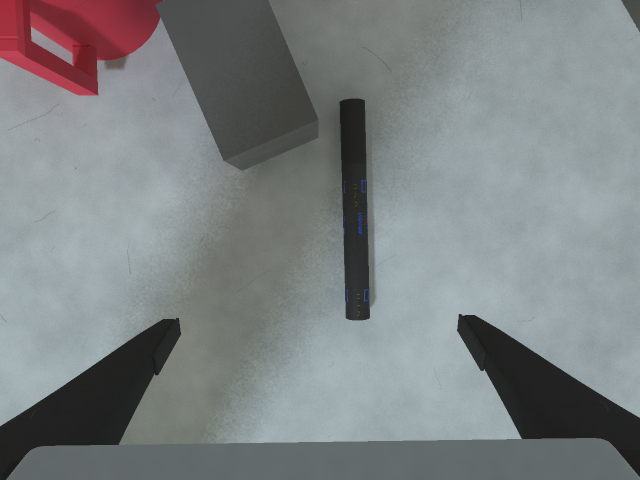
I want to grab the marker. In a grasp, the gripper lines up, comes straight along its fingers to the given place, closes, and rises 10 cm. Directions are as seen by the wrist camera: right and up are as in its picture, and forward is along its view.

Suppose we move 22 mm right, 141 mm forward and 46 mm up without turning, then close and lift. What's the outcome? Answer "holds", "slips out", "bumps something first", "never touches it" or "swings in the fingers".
holds

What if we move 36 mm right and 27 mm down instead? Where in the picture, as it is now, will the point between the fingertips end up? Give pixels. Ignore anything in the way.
[428, 407]

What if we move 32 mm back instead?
[318, 348]

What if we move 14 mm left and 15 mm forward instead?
[281, 315]

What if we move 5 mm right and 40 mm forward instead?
[330, 305]

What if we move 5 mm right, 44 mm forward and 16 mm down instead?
[330, 340]

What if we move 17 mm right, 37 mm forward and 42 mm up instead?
[360, 203]

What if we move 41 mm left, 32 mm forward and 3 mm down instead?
[214, 317]

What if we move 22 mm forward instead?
[319, 312]
